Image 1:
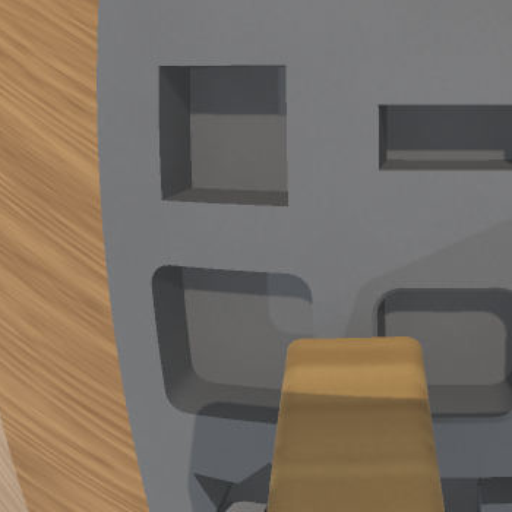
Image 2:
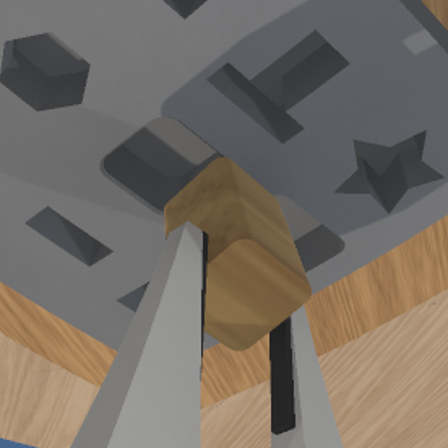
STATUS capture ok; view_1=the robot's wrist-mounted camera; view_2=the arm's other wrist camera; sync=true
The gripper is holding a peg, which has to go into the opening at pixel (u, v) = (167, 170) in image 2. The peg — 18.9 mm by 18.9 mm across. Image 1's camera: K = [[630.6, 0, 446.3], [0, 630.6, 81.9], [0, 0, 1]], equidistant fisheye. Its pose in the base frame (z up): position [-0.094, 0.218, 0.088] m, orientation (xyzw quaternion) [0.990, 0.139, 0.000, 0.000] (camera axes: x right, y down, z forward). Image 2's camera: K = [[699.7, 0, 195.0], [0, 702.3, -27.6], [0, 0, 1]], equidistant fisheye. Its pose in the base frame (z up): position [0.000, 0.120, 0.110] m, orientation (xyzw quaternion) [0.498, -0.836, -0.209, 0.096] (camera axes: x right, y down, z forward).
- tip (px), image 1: [357, 386]
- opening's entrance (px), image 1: [450, 359]
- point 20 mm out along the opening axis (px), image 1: [451, 427]
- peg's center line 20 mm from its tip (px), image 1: [358, 493]
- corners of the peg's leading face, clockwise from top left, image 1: [285, 338], [422, 335], [422, 426], [300, 429]
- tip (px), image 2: [222, 208]
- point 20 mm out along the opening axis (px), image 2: [158, 240]
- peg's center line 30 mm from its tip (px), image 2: [240, 290]
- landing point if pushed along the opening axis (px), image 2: [222, 196]
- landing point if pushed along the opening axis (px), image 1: [360, 375]
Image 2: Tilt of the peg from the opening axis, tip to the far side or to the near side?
far side
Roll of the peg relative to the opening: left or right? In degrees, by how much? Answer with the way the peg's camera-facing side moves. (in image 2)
0.0°
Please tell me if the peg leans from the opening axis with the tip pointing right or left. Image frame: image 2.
left
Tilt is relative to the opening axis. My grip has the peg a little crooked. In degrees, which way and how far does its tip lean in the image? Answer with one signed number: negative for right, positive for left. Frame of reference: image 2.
5.9°
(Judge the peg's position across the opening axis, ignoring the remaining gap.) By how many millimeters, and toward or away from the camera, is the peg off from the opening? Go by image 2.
6.7 mm away from the camera.
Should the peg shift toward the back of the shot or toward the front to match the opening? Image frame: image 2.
Toward the front
